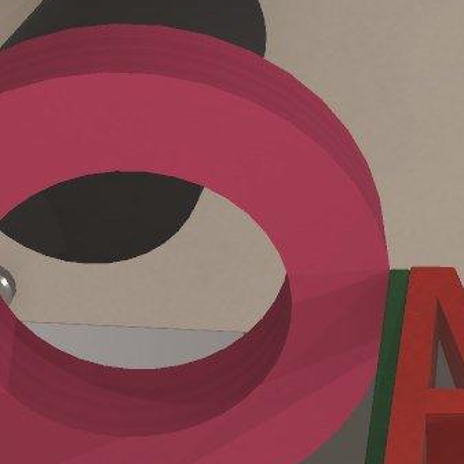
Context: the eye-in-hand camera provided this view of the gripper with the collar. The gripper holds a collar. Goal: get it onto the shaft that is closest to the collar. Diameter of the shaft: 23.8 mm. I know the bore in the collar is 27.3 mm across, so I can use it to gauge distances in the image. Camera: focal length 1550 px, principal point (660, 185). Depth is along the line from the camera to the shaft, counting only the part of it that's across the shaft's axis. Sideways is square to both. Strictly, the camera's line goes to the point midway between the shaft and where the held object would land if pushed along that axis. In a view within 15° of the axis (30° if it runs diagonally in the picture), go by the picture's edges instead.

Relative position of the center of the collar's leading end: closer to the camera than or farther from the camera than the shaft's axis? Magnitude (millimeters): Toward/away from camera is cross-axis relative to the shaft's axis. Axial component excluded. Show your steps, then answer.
Leading end at (141, 247), shaft at (78, 156)
Gap along the axis ≈ 7.5 mm
Pushed straight on, it lands at (160, 211)
Its miss has a component of 10.6 px farther from the camera
Scale that way ≈ 8.96 px/mm
Offset = 10.6 / 8.96 = 1.2 mm
So: Farther, 1.2 mm
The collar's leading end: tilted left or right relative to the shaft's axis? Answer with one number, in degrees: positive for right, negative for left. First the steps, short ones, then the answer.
Leading end at (141, 247)
10 mm back along its center line: (133, 302)
If it were straight, that would be at (113, 301)
The difference has a component of 17.8 px right
At about 11.66 px/mm, that's 17.8 / 11.66 = 1.5 mm
Its rear end leans asin(1.5 / 10) = 9° that way, so its leading end points left
So: -9
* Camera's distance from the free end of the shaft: 16.0 cm
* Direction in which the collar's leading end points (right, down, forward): [-0.22, -0.45, 0.86]
